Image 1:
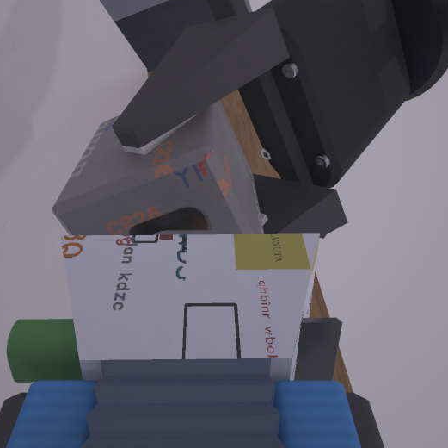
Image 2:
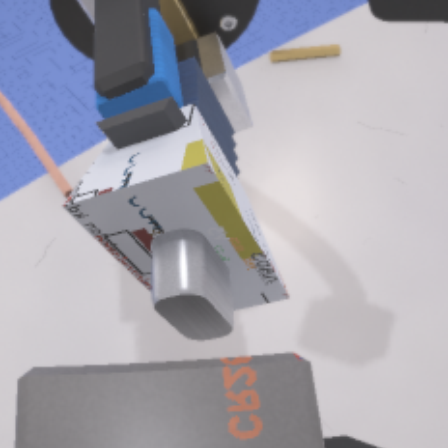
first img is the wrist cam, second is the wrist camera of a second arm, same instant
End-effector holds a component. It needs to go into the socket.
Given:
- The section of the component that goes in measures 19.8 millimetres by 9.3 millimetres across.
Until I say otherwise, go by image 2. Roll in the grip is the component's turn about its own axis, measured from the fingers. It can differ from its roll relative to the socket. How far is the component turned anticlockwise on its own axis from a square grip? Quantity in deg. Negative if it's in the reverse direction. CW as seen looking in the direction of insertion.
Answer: 0.0

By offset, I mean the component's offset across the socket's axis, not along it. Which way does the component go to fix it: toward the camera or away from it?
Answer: Away from the camera, 8.1 mm.

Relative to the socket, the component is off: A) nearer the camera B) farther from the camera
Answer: A

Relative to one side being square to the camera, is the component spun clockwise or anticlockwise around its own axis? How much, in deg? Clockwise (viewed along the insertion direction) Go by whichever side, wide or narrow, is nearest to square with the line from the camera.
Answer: 20.6° clockwise

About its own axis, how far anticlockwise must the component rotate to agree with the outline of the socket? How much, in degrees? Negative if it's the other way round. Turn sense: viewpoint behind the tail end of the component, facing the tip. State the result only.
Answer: 23.3

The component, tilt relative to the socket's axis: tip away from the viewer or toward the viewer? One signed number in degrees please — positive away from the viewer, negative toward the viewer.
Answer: 1.2

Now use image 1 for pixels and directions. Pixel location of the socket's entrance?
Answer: (167, 234)

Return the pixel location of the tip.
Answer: (193, 247)

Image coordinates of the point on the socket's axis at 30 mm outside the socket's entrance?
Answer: (152, 341)

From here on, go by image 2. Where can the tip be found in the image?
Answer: (195, 319)

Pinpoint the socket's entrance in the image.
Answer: (187, 397)

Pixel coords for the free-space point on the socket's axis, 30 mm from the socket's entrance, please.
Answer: (176, 248)

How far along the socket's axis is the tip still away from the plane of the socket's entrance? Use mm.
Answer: 10.6 mm

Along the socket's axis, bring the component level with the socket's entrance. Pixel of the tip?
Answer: (200, 379)

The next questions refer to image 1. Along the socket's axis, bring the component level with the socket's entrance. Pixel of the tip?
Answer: (194, 217)

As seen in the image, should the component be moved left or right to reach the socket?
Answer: Left

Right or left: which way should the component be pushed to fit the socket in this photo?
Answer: It should be pushed to the left.
